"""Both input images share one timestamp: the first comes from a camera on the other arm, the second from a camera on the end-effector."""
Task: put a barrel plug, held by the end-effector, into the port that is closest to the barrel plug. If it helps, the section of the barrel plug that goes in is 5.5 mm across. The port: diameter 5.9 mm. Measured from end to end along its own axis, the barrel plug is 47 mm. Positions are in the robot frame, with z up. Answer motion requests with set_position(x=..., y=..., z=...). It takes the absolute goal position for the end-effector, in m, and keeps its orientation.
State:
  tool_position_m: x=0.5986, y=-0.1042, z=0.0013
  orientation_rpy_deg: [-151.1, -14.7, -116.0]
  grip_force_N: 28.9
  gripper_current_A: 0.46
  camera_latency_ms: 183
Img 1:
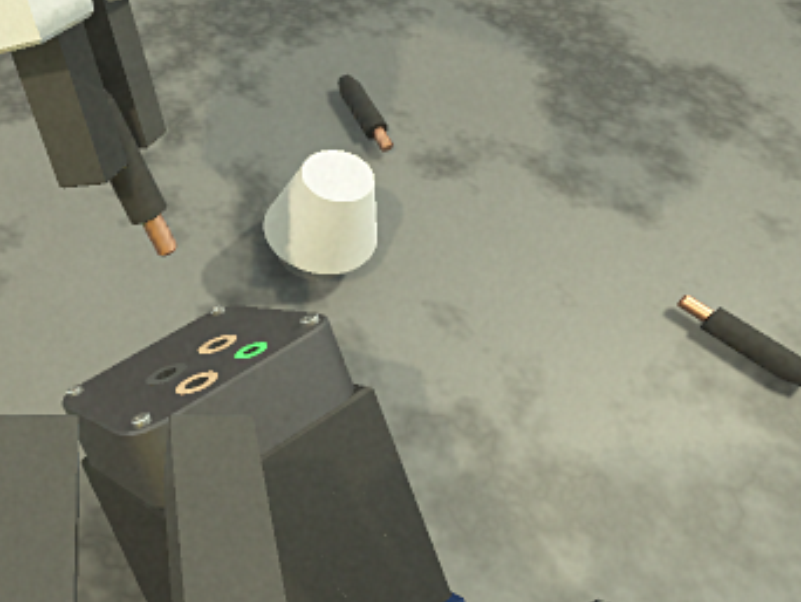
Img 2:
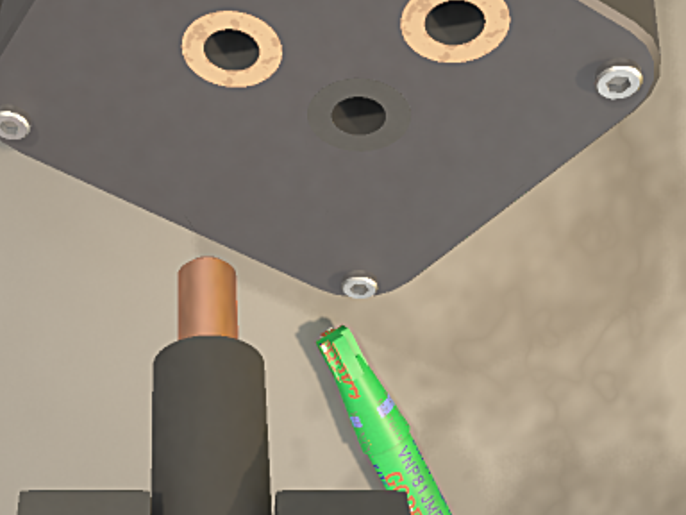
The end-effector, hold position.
set_position(x=0.5986, y=-0.1042, z=0.0013)
